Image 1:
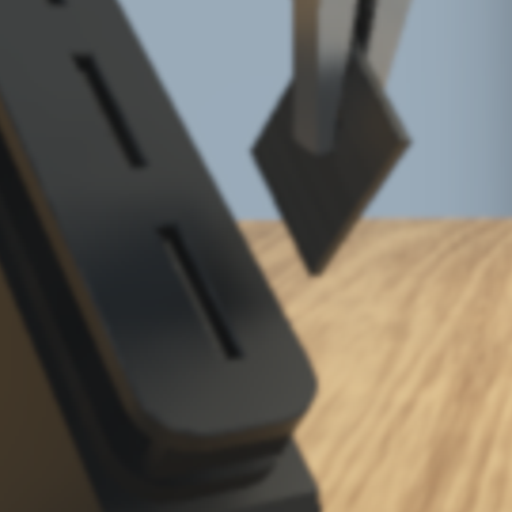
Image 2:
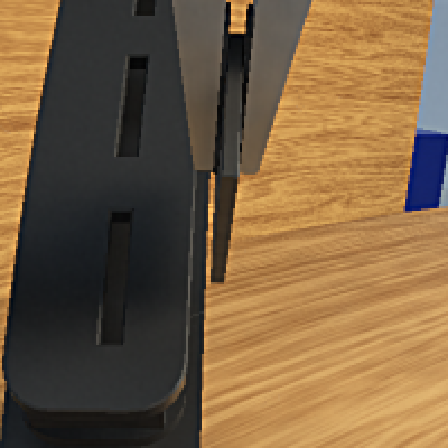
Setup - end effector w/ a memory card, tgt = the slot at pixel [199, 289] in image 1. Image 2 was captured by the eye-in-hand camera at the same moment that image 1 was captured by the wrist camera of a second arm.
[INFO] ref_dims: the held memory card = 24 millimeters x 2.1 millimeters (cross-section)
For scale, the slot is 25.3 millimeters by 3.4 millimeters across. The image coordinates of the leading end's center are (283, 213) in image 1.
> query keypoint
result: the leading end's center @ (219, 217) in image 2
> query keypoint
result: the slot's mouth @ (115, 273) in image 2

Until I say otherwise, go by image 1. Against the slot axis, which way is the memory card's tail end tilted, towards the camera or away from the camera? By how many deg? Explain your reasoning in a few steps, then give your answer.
Leading end at (283, 213)
30 mm back along its center line: (364, 83)
If it were straight, that would be at (357, 70)
The difference has a component of 8.1 px towards the camera
At about 4.25 px/mm, that's 8.1 / 4.25 = 1.9 mm
Its tail end leans asin(1.9 / 30) = 4° that way, so its leading end points away from the camera
So: 4° towards

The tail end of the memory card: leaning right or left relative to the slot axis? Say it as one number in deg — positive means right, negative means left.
3

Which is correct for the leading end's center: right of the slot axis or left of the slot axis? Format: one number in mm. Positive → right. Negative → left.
6.2

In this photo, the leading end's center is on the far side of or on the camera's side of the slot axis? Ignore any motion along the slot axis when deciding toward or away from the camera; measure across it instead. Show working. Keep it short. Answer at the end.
Image 1: leading end at (283, 213), slot at (199, 289)
Image 2: leading end at (219, 217), slot at (115, 273)
Let g be the gap along the axis, d the offset away from image 1's camera, and s the offset to the right in image 1
s ≈ 6.2 mm
In image 1 it looks 15.9 mm out along the axis: 0.7 g + 0.71 d - 0.01 s = 15.9
In image 2 it looks 17.2 mm across the axis (right is positive): 0.8 d + 0.6 s = 17.2
Solving: g = 5.7 mm, d = 16.8 mm
So: Far side
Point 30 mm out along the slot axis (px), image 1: (268, 146)
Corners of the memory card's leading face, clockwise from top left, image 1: (248, 152), (259, 151), (320, 277), (308, 278)
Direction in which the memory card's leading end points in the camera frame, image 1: [-0.37, 0.62, 0.69]
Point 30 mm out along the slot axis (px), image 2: (103, 161)
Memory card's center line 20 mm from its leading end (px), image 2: (227, 149)
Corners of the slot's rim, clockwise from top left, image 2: (110, 209), (131, 209), (120, 343), (99, 342)
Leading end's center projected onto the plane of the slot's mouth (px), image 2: (217, 235)
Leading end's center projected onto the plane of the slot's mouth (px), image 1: (271, 237)
